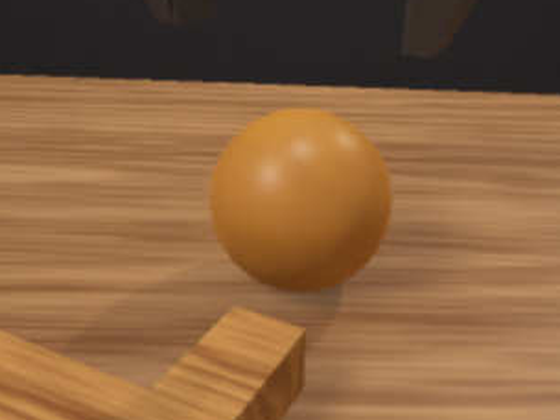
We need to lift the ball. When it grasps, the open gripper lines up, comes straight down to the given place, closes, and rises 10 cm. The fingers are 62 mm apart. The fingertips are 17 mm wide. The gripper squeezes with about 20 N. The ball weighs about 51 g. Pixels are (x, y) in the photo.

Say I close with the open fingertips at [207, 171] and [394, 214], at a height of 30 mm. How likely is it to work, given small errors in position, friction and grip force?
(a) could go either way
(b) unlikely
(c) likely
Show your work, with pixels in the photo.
Way in: clear.
The fingers overlap it by 24 mm from their tips.
Width at the pads: 52 mm
Once gripped, the pads press on it about 10° from head-on.
Weight: about 51 g
Center of mass: [301, 200], 1 mm horizontally from the middle of where it's gripped
The pads can hold that.
Answer: c
